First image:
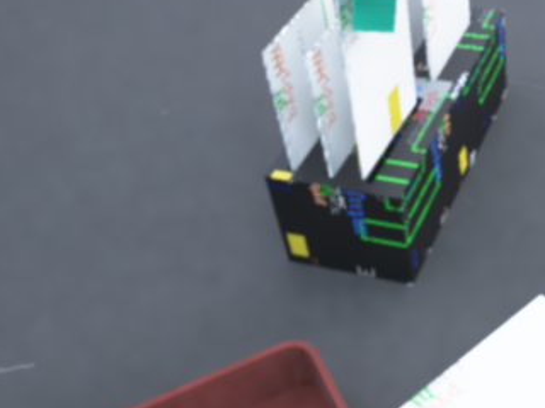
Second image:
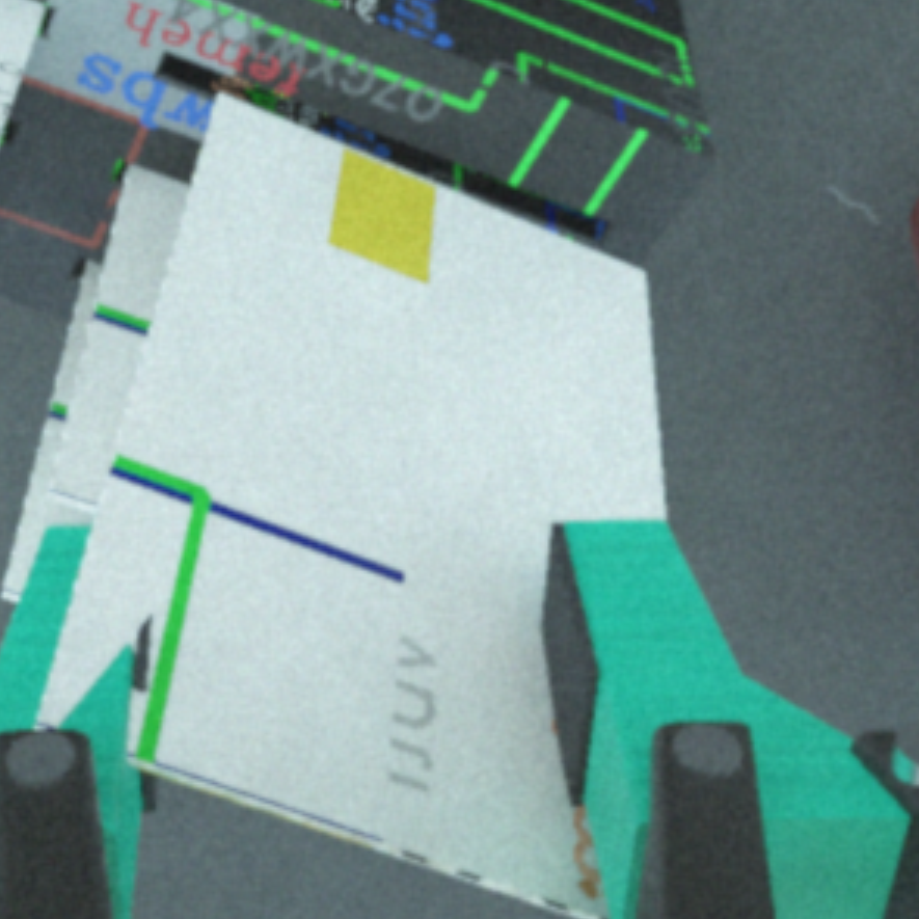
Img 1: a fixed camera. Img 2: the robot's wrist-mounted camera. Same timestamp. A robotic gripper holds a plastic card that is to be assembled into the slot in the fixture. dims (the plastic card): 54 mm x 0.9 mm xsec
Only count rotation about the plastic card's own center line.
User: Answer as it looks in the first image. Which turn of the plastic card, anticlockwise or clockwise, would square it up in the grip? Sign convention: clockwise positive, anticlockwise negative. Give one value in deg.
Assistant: -22.9
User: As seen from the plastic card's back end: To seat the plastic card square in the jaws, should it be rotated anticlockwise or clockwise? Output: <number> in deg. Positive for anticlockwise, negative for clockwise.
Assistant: 22.9
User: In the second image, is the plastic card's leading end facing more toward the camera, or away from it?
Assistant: Away
